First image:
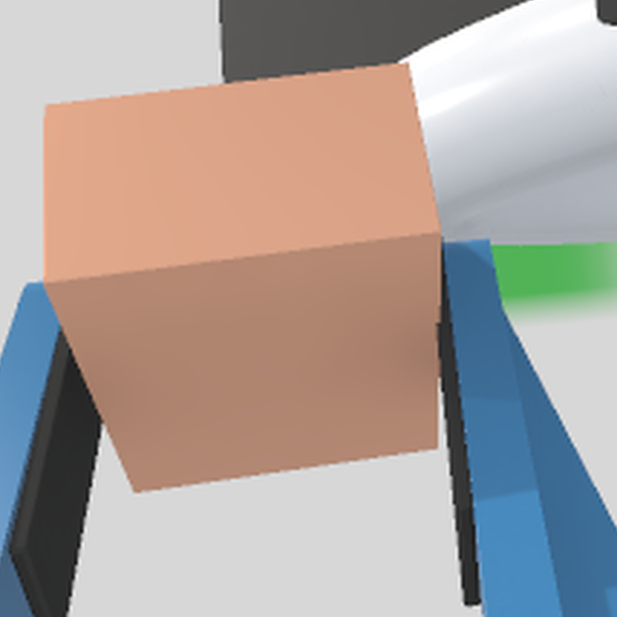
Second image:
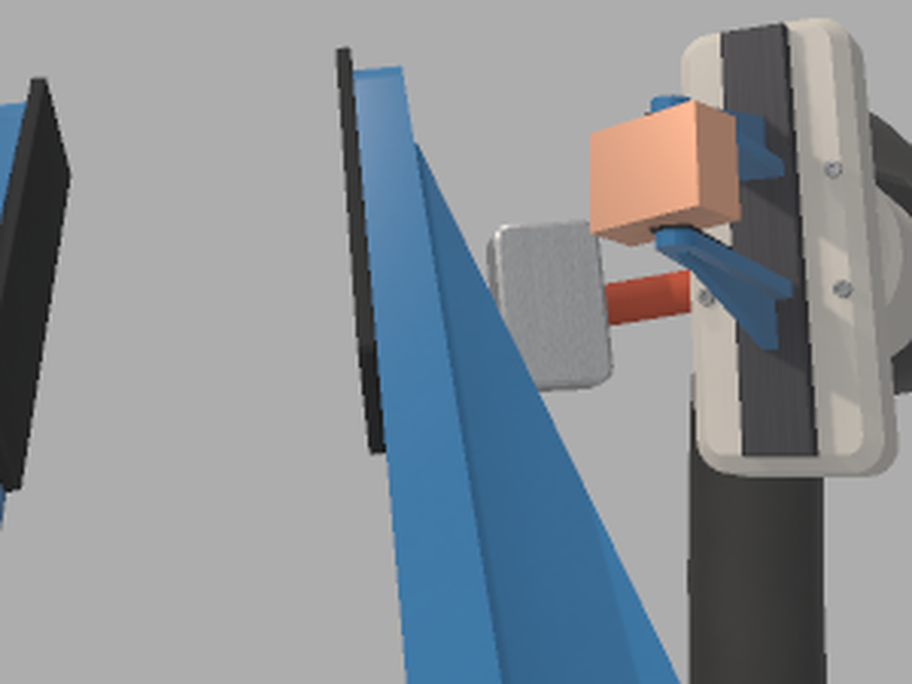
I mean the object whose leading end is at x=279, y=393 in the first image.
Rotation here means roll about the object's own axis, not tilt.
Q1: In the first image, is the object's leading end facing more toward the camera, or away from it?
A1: Away
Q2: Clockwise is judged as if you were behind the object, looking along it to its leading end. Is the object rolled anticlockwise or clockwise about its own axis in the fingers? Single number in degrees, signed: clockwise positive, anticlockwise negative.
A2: -4
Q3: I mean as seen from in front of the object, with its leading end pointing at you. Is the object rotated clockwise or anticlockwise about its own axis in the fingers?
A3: Clockwise
